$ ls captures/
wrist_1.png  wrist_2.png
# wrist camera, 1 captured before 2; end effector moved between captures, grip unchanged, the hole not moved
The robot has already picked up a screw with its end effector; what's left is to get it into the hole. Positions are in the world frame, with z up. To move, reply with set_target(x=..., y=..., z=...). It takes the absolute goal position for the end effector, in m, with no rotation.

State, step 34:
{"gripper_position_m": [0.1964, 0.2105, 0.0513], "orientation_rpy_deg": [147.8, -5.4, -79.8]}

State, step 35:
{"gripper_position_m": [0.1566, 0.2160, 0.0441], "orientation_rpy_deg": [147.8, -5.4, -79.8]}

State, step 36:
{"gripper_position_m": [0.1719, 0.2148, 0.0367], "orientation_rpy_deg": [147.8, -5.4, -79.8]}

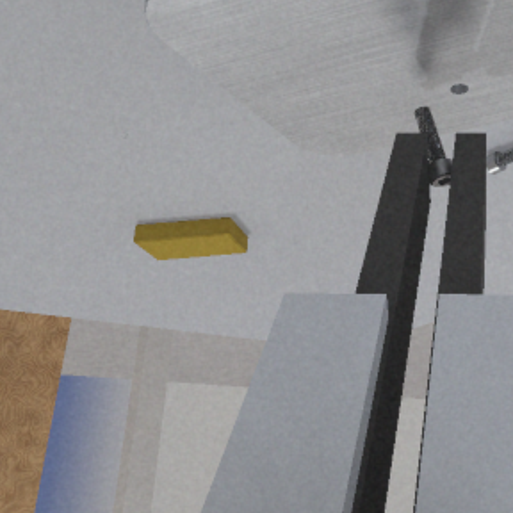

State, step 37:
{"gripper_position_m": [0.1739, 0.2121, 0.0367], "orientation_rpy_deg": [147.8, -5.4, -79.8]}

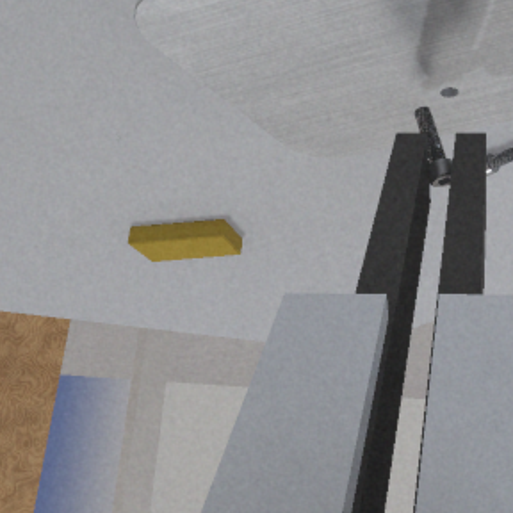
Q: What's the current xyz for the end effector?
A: [0.1739, 0.2121, 0.0367]
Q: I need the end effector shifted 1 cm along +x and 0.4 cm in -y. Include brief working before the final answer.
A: Now at [0.1739, 0.2121, 0.0367]
Move by [0.0100, -0.0040, 0.0000]
x: 0.1739 + 0.0100 = 0.1839
y: 0.2121 - 0.0040 = 0.2081
z: 0.0367 + 0.0000 = 0.0367
Final answer: set_target(x=0.1839, y=0.2081, z=0.0367)
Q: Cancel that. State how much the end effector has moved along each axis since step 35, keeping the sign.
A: [0.0173, -0.0039, -0.0074]
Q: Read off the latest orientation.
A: [147.8, -5.4, -79.8]
